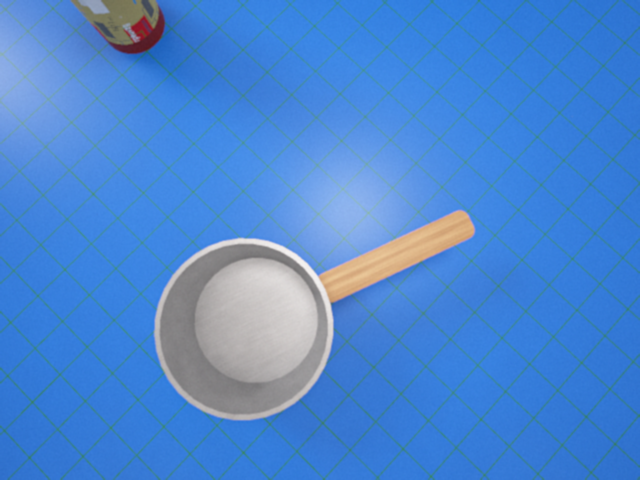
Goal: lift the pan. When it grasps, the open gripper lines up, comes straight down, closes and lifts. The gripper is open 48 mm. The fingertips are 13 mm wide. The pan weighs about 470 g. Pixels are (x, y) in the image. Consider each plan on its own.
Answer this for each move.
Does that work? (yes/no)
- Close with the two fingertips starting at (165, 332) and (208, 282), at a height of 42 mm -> no
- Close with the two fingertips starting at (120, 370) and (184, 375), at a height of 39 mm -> no
